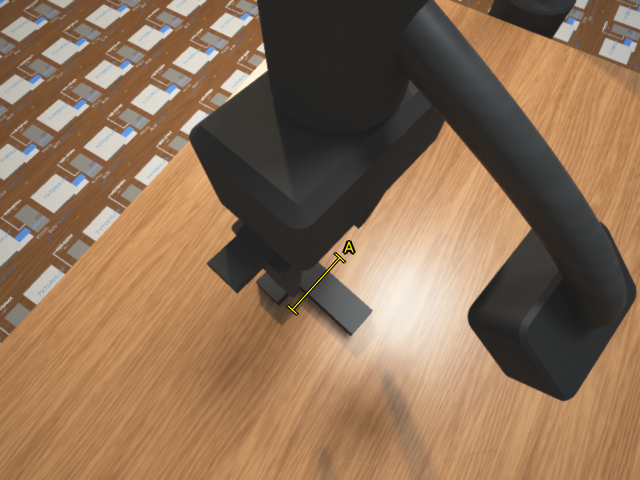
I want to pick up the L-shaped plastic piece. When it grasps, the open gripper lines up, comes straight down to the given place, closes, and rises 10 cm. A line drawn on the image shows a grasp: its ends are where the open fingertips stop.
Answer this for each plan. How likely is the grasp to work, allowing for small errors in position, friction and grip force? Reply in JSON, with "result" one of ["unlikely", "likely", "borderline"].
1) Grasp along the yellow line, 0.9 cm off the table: {"result": "likely"}
